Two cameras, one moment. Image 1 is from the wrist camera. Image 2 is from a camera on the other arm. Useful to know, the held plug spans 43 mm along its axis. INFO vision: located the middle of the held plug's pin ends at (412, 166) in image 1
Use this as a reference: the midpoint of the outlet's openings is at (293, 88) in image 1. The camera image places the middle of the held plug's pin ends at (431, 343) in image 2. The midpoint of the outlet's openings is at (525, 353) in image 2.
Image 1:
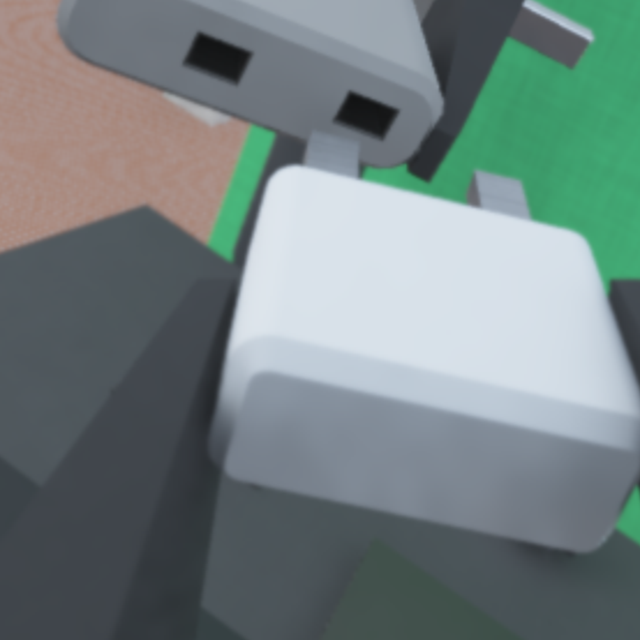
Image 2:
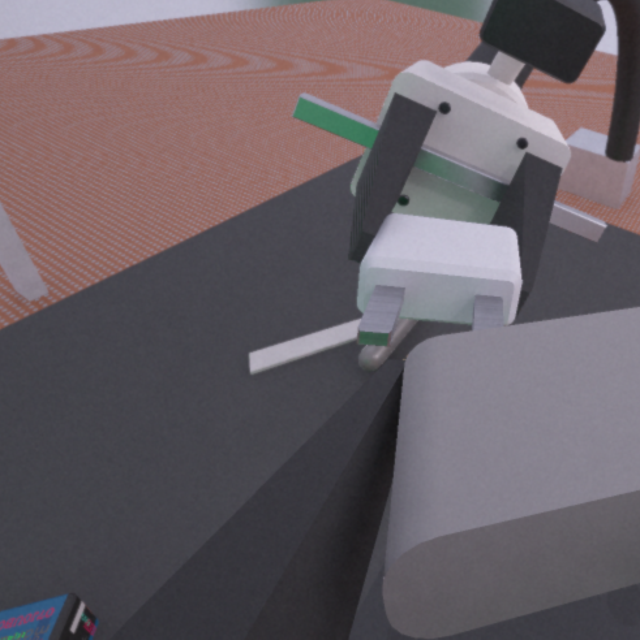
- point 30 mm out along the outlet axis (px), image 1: (291, 241)
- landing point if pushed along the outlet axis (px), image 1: (406, 133)
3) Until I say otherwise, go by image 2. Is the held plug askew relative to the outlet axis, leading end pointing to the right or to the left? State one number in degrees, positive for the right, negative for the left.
-5.8
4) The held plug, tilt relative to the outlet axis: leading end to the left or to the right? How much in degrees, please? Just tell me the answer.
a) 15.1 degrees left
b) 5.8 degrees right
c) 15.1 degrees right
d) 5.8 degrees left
d
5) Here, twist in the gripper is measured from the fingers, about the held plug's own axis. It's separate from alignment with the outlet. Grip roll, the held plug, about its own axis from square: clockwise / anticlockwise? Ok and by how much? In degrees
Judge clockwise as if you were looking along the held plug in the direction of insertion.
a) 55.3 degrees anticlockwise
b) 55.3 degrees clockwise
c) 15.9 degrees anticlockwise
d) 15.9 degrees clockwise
d
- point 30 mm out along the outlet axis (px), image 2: (504, 273)
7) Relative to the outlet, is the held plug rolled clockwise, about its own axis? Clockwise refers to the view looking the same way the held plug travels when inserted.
no
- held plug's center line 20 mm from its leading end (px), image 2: (441, 287)
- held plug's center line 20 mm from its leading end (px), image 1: (419, 271)
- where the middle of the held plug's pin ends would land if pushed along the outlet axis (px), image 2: (431, 369)
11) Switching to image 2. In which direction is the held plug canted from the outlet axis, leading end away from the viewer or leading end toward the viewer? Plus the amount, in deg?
0.4 degrees toward
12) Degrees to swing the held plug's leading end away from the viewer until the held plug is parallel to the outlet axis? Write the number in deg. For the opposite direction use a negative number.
+0.4
